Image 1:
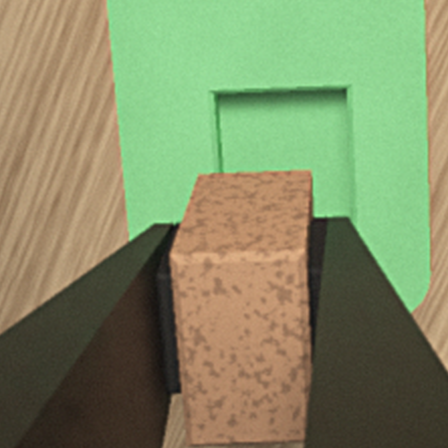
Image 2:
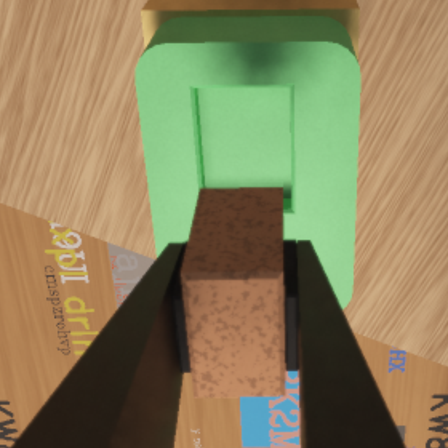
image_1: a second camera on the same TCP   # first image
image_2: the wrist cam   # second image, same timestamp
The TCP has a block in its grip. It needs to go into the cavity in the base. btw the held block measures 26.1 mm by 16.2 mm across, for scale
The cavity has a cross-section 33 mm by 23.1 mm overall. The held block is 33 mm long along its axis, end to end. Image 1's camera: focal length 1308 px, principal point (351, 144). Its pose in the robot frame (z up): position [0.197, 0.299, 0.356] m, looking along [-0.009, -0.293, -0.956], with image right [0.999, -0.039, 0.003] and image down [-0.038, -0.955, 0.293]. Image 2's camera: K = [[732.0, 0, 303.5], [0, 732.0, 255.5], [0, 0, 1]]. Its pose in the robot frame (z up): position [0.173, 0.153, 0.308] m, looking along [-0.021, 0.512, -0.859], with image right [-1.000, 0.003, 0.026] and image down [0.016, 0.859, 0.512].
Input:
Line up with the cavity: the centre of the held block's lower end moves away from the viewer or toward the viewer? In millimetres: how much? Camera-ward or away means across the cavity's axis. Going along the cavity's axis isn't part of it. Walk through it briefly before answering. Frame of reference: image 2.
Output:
Image 2: leading end at (244, 243), cavity at (245, 152)
Image 1: leading end at (260, 254), cavity at (285, 182)
Let g be the gap along the axis, d the offset away from image 2's camera, and s the offset to the right in image 2
s ≈ 1.9 mm
In image 2 it looks 18.3 mm out along the axis: 0.39 g + 0.92 d - 0.01 s = 18.3
In image 1 it looks 10.9 mm out along the axis: 0.32 g - 0.94 d + 0.05 s = 10.9
Solving: g = 41.1 mm, d = 2.5 mm
Answer: 2.5 mm toward
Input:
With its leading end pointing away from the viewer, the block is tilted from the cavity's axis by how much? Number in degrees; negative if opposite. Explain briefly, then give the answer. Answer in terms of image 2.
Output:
Leading end at (244, 243)
30 mm back along its center line: (236, 331)
If it were straight, that would be at (236, 331)
The difference has a component of 0.0 px away from the viewer
At about 4.75 px/mm, that's 0.0 / 4.75 = 0.0 mm
Its back end leans asin(0.0 / 30) = 0° that way
Answer: 0
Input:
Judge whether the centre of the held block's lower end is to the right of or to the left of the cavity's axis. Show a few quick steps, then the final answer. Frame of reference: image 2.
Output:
Leading end at (244, 243), cavity at (245, 152)
Gap along the axis ≈ 40.8 mm
Pushed straight in, it lands at (251, 163)
Its miss has a component of 7.4 px to the right
Scale that way ≈ 3.99 px/mm
Offset = 7.4 / 3.99 = 1.9 mm
Answer: Right
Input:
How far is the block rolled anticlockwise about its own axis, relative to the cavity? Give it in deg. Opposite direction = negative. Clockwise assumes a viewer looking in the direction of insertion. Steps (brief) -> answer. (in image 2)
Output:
Across its leading end, its midline runs from (209, 243) to (279, 242)
Matched to the cavity, that would run from (209, 243) to (279, 242)
So it's rolled about 0°
Answer: 0
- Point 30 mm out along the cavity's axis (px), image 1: (276, 244)
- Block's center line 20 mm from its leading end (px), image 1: (251, 310)
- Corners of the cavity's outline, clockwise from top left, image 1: (213, 95), (346, 90), (354, 266), (226, 271)
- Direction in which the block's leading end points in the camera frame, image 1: [0.00, -0.29, 0.96]
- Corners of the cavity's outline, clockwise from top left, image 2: (193, 89), (290, 88), (291, 210), (203, 211)
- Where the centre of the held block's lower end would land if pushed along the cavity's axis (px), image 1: (275, 167)
